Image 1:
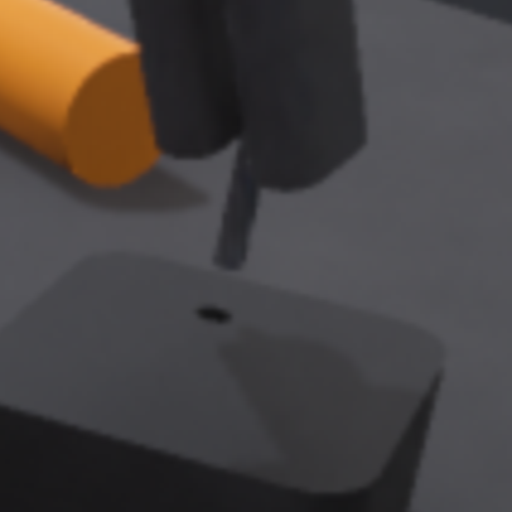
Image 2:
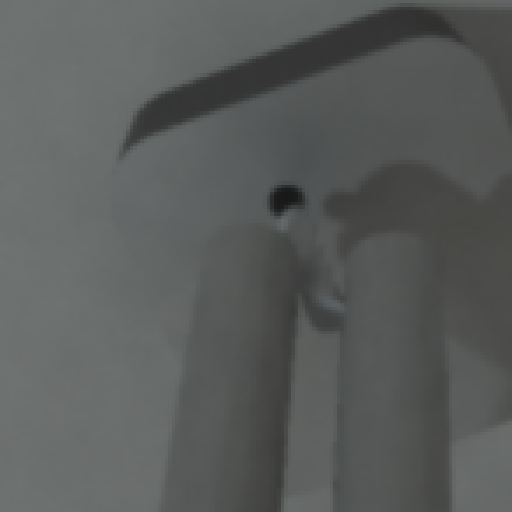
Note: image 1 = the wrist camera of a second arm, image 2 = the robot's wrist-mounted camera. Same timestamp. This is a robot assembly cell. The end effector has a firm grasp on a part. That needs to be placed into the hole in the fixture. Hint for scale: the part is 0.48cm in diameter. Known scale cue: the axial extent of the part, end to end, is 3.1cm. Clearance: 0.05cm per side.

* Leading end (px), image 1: (228, 263)
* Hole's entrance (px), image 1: (214, 314)
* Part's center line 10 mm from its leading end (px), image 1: (241, 204)
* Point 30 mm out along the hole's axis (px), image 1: (247, 128)
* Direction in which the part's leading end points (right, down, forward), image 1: [-0.13, 0.80, 0.59]
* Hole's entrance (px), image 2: (287, 202)
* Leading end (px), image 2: (296, 222)
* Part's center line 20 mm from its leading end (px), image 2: (315, 278)
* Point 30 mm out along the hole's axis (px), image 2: (293, 271)
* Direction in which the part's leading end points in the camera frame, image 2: [-0.15, -0.31, 0.94]
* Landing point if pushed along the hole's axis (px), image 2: (294, 203)
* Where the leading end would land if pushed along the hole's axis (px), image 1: (218, 317)
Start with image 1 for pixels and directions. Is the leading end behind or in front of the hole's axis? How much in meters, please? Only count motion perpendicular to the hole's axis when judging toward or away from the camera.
In front, 0.0008 m
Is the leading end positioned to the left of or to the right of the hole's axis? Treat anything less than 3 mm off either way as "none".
none
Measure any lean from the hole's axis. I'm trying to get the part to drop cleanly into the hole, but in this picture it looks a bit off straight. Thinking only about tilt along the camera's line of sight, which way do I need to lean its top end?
Away from the camera
